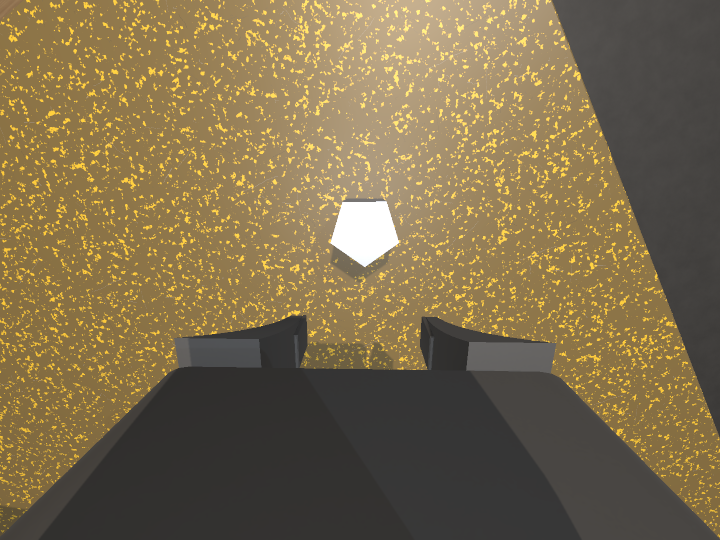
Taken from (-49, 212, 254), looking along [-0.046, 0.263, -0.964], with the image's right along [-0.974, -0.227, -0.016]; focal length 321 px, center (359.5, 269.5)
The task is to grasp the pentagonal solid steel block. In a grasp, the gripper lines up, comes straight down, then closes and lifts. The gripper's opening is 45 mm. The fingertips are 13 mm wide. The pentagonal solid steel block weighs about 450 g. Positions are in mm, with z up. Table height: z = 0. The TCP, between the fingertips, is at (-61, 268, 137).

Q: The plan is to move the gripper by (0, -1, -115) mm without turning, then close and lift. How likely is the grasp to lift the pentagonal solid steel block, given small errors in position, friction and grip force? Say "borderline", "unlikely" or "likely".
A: unlikely

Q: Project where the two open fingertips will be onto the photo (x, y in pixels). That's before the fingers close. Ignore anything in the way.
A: (334, 259) and (395, 259)

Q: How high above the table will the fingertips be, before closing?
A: 22 mm
